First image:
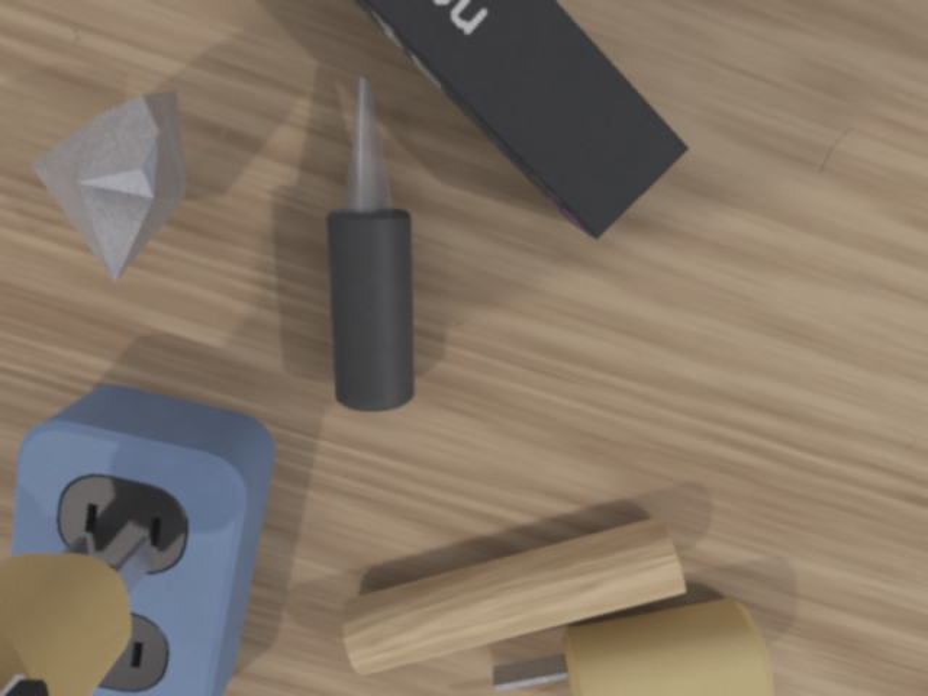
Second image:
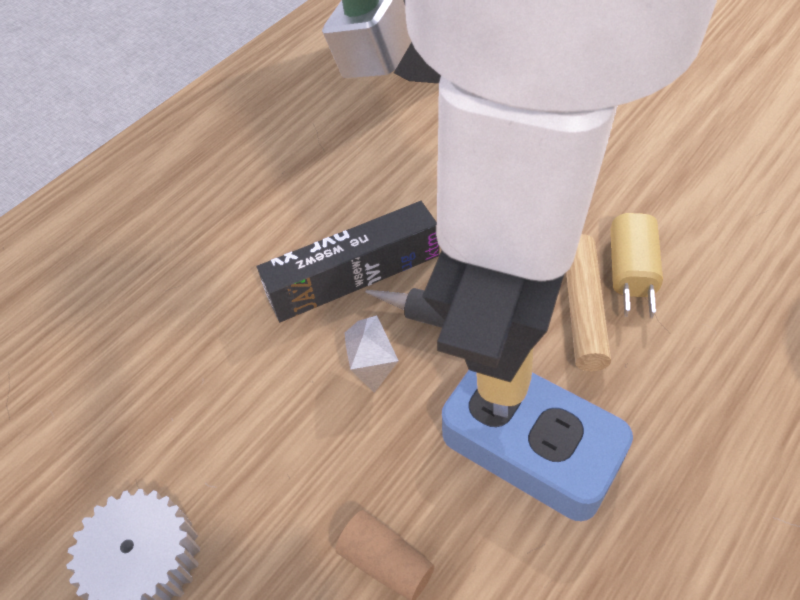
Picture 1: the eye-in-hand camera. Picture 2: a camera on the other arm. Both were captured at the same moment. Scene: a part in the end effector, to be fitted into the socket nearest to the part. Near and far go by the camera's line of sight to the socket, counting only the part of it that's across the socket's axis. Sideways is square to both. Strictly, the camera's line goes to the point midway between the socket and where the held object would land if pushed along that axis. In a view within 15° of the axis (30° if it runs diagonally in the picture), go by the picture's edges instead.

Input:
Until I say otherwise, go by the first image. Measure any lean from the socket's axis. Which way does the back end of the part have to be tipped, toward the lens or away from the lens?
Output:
Away from the lens

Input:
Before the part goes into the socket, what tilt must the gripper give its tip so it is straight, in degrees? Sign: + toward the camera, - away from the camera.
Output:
+3°

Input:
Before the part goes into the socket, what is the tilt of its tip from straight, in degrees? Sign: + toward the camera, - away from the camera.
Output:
-3°

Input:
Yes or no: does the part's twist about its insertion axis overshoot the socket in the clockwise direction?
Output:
No

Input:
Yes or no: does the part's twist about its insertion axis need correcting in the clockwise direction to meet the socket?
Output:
Yes

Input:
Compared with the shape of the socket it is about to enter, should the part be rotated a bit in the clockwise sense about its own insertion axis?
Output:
Yes

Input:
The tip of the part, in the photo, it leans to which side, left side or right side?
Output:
right

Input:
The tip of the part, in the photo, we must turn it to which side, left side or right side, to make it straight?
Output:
left

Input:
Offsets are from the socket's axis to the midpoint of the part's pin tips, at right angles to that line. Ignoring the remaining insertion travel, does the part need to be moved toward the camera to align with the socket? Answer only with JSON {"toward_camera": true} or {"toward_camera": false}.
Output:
{"toward_camera": true}
